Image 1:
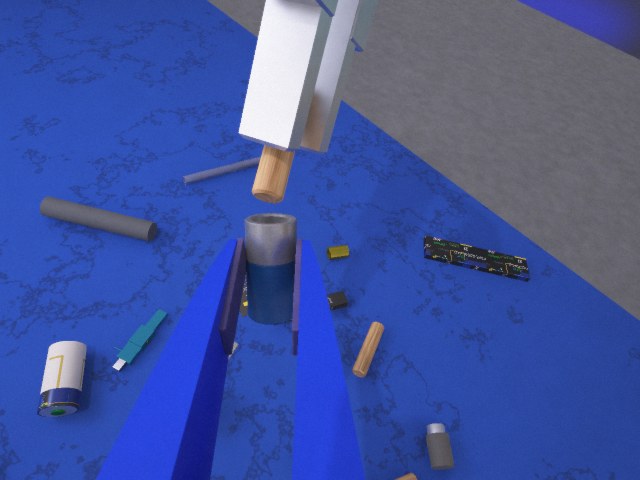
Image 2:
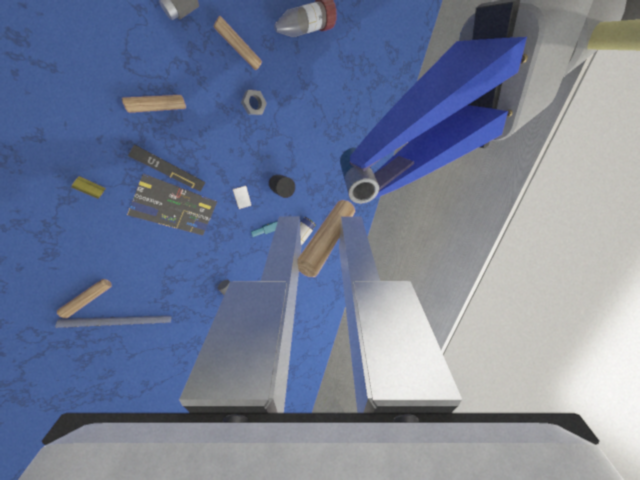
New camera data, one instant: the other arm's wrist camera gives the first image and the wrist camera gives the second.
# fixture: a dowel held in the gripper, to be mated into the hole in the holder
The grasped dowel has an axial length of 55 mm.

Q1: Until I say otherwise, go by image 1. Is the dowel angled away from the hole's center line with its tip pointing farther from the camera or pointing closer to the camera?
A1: Closer
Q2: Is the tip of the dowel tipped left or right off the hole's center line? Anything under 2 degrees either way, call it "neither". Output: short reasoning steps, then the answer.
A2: Tip at (266,198)
20 mm back along its center line: (278,154)
If it were straight, that would be at (265,148)
The difference has a component of 12.3 px right
At about 2.44 px/mm, that's 12.3 / 2.44 = 5.0 mm
Its back end leans asin(5.0 / 20) = 14° that way, so its tip points left
Answer: Left
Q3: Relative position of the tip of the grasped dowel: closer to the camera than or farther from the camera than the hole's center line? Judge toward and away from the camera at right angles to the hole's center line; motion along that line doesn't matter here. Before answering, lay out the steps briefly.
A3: Image 1: tip at (266,198), hole at (271,218)
Image 2: tip at (345,207), hole at (363,191)
Let g be the gap along the axis, d the offset away from image 1's camera, and s the offset to the right in image 1
s ≈ -1.5 mm
In image 1 it looks 8.4 mm out along the axis: 0.97 g + 0.23 d = 8.4
In image 2 it looks -14.0 mm across the axis (right is positive): -1.0 d - 0.07 s = -14.0
Solving: g = 5.3 mm, d = 14.1 mm
Answer: Farther
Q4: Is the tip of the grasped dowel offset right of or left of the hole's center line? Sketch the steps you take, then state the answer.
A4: Tip at (266,198), hole at (271,218)
Gap along the axis ≈ 5.3 mm
Pushed straight in, it lands at (266,210)
Its miss has a component of 3.9 px left
Scale that way ≈ 2.52 px/mm
Offset = 3.9 / 2.52 = 1.5 mm
Answer: Left
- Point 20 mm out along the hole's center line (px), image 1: (270,165)
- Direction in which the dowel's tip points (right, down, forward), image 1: [-0.21, 0.95, -0.24]
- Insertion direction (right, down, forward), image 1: [-0.02, 0.96, 0.28]
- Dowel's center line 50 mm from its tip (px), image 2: (309,263)
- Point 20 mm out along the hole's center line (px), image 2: (370,212)
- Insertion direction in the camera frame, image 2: [-0.09, -0.76, 0.65]
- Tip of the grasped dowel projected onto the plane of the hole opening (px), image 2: (344,202)
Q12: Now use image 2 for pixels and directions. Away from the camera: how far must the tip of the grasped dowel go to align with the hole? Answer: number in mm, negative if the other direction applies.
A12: -3.5
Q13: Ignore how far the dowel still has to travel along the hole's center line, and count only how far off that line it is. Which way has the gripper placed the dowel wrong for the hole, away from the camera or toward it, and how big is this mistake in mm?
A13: Away from the camera, 3.5 mm.
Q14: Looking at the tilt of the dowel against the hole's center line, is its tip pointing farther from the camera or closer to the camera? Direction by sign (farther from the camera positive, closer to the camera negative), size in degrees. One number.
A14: 12
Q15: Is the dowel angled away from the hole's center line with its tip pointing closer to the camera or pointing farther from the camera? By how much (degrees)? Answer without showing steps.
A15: Farther, 12 degrees
